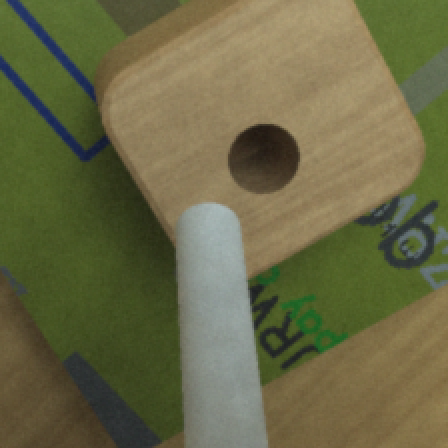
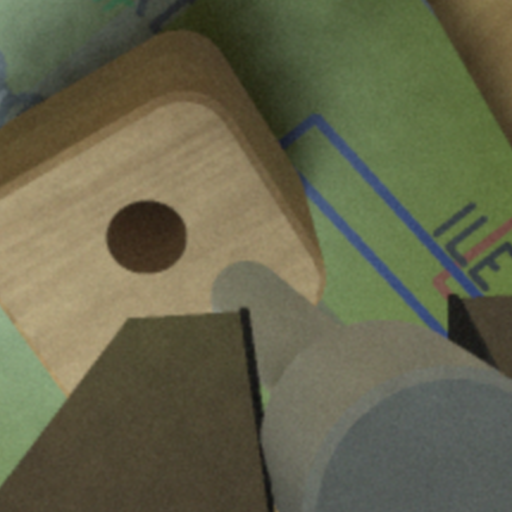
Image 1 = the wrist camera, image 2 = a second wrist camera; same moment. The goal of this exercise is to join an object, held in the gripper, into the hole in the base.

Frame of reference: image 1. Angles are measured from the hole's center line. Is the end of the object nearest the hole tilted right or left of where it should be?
right
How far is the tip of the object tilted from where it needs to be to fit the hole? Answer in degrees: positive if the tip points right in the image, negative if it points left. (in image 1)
+4°
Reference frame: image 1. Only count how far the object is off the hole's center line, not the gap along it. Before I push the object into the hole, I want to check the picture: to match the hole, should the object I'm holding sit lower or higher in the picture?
higher
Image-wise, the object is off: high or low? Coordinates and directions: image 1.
Low
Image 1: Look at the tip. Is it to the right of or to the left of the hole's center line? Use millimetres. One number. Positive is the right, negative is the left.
-9.4
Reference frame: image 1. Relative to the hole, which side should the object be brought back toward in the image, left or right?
Right
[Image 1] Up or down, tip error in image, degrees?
Up 20°
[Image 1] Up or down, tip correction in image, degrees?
Down 20°
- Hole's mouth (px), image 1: (263, 159)
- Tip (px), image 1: (207, 229)
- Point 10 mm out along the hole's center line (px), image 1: (280, 178)
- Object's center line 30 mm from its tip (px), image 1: (225, 441)
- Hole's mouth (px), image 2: (146, 237)
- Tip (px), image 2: (246, 297)
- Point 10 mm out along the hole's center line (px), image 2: (146, 280)
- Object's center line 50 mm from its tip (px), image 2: (366, 426)
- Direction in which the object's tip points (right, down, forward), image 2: [-0.11, 0.07, 0.99]
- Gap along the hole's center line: 19.6 mm
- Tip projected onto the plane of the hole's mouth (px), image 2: (234, 209)
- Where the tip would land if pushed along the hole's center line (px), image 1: (185, 184)
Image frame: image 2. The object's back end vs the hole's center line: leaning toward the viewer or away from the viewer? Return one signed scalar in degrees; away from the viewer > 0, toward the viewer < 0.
-19
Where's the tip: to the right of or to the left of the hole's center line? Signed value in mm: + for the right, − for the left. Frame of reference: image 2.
9.5
